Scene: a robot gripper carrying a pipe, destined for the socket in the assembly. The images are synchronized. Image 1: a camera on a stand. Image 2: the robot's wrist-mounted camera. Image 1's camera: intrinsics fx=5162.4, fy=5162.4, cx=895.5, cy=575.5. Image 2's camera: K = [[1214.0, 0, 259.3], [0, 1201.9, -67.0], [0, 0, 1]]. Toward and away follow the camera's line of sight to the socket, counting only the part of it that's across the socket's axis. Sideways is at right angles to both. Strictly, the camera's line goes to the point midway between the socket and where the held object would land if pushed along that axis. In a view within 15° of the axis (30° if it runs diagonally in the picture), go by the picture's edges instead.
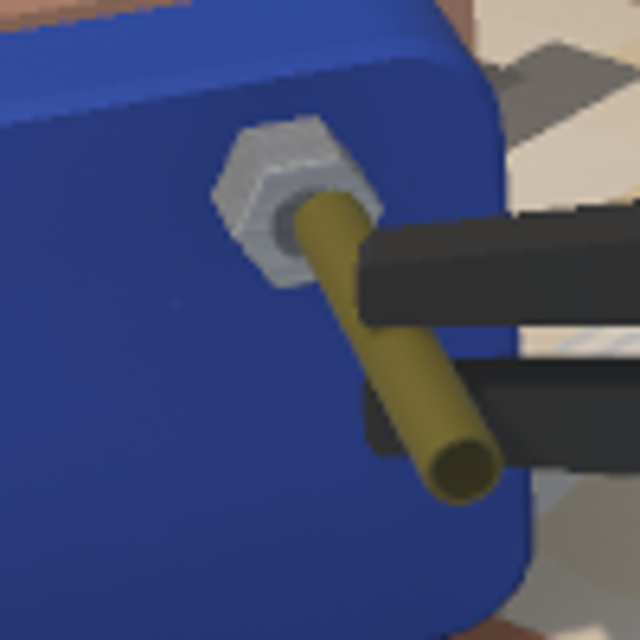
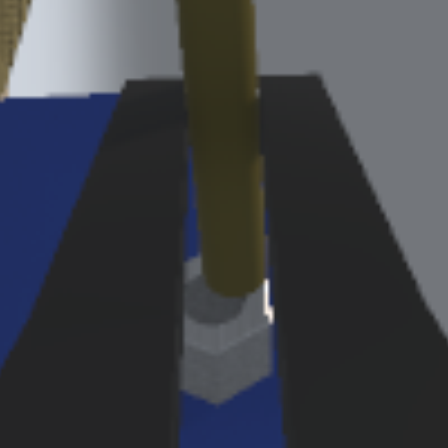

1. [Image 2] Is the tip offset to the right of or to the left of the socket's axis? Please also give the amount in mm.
2.8 mm right
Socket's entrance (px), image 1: (309, 224)
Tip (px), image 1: (330, 224)
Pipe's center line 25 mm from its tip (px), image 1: (391, 335)
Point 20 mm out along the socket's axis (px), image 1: (353, 306)
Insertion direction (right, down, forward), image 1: [-0.32, -0.48, 0.82]
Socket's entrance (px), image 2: (212, 298)
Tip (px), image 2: (234, 271)
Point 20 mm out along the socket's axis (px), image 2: (209, 190)
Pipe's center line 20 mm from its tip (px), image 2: (226, 159)
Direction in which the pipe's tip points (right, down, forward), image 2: [0.03, 0.81, 0.59]
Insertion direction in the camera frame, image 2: [0.00, 0.82, 0.58]
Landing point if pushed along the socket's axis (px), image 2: (235, 303)
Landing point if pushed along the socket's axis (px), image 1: (316, 198)
